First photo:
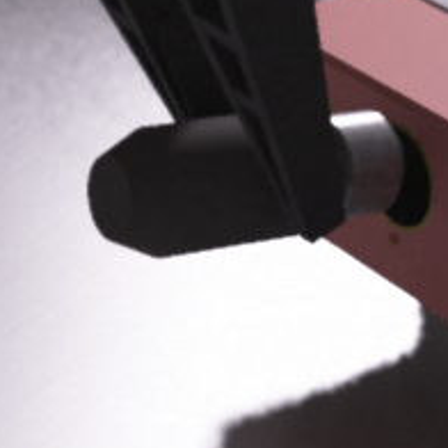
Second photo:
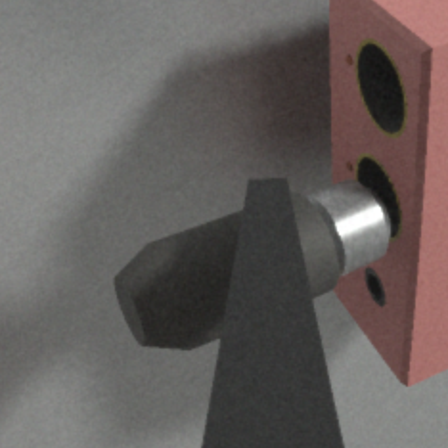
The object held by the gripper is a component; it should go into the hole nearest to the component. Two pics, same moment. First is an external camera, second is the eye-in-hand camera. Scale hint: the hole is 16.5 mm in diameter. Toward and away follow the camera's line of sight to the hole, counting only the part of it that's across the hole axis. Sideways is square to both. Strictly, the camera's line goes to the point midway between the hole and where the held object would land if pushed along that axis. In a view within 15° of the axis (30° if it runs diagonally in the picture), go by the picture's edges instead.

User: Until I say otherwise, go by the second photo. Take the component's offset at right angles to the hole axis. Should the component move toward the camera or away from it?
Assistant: away

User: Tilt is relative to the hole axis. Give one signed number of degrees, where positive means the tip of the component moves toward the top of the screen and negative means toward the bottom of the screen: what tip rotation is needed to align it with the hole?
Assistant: -3

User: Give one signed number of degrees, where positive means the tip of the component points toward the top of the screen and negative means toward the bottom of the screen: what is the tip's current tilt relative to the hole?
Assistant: 3

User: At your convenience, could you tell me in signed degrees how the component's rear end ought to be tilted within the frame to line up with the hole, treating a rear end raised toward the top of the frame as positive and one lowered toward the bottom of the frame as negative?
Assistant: +3°

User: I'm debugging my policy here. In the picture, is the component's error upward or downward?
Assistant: Downward

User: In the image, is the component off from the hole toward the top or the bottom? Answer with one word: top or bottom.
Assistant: bottom

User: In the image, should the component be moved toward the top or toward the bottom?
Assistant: Top

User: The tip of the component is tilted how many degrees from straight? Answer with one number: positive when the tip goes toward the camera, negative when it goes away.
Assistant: -6°

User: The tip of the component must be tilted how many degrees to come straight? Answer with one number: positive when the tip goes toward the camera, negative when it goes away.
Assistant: +6°
